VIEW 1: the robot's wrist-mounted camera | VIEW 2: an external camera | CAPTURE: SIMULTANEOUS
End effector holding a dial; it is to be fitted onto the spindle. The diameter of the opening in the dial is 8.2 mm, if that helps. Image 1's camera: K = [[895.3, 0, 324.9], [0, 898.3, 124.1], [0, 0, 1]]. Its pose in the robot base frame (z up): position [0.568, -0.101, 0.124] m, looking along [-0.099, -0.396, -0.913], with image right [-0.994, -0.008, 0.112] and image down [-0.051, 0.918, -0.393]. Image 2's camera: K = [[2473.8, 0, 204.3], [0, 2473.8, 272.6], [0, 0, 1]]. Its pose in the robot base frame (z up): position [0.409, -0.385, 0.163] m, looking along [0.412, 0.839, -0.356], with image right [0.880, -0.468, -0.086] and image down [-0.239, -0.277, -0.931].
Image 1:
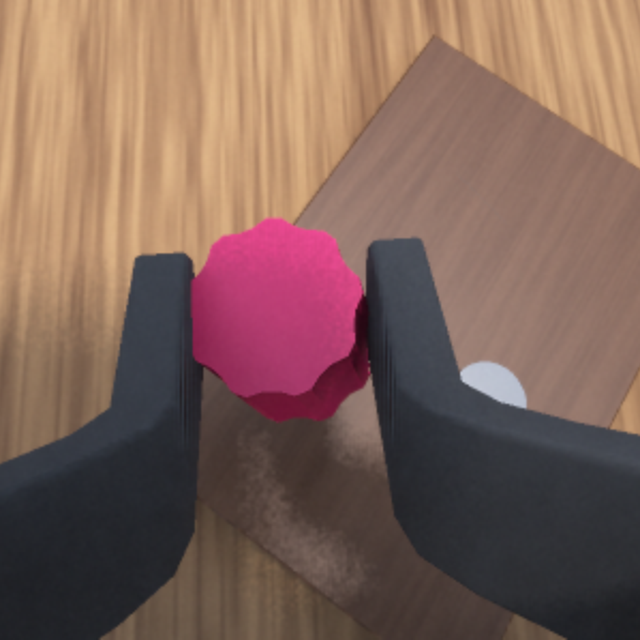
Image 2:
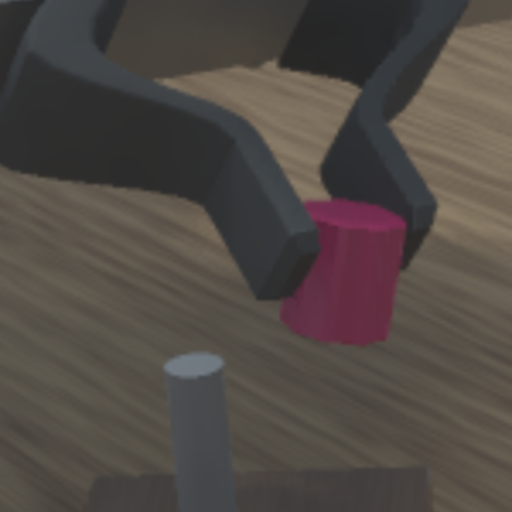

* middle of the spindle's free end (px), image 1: (488, 402)
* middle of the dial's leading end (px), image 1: (300, 344)
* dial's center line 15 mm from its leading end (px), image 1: (274, 307)
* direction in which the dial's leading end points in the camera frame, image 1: [0.12, 0.42, 0.90]
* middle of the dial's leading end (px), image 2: (334, 328)
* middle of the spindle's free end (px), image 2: (193, 365)
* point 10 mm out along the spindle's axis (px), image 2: (187, 295)
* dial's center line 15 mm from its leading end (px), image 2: (350, 221)
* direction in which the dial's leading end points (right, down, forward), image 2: [-0.13, 0.95, 0.28]
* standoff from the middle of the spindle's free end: 2 mm
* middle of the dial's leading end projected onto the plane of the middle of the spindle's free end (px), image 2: (335, 340)
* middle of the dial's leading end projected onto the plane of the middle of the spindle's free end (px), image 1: (298, 347)
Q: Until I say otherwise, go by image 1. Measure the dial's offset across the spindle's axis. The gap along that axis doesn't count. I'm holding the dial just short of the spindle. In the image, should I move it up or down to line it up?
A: down
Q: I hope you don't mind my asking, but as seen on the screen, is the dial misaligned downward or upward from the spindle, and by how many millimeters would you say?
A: Upward, 5 mm
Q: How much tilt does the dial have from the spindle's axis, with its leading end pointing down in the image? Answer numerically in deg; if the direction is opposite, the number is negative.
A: 2
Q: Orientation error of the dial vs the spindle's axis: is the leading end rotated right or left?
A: right
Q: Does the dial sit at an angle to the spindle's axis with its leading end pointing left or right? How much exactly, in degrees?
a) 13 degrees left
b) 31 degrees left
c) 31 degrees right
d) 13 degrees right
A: d
